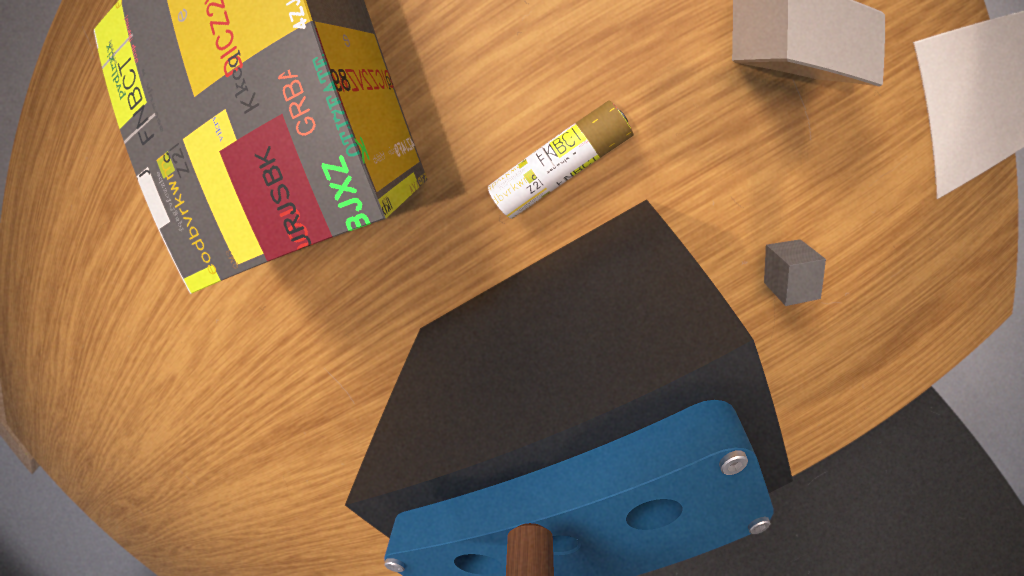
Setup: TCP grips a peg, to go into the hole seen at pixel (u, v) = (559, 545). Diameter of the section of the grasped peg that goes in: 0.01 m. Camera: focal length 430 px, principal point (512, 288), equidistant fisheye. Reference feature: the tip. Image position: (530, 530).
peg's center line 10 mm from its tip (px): (529, 568)
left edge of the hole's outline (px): (540, 545)
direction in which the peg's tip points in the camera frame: [0.03, -0.44, 0.90]
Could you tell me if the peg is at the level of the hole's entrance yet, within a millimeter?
no
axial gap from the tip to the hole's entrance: 7.6 mm
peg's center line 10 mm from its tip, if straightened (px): (528, 569)
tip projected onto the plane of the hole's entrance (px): (531, 504)
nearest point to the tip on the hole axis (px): (559, 569)
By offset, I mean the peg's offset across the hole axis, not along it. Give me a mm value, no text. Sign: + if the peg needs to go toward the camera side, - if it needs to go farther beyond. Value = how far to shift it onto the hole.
-21.1
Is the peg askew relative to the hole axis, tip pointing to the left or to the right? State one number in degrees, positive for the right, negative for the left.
-2
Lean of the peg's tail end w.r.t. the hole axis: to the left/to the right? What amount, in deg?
right, 2 degrees
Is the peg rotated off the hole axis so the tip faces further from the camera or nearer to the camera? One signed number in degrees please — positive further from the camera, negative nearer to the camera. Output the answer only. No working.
+1
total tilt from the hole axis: 2 degrees
